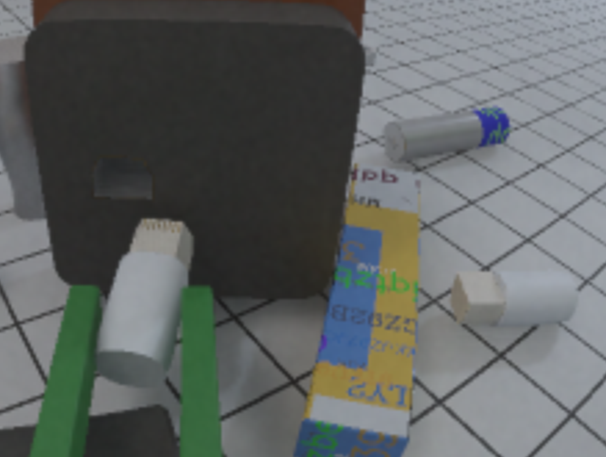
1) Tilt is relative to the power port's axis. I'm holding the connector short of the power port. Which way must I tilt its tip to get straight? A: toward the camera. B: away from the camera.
B

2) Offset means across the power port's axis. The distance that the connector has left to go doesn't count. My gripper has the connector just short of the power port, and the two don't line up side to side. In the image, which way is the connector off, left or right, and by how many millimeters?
Right, 13.5 mm

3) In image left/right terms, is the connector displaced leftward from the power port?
No

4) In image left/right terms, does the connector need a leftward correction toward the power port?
Yes

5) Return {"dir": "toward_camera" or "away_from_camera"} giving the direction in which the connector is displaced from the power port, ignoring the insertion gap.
{"dir": "away_from_camera"}

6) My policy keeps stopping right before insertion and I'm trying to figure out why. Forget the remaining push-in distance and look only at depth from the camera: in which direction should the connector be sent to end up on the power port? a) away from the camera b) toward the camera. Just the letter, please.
b

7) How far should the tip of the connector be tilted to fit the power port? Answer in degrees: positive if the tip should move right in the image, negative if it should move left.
-4°

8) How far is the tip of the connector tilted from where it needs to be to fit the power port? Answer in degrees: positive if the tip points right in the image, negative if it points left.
+4°

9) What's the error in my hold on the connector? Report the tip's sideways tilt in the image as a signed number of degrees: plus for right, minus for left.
4°
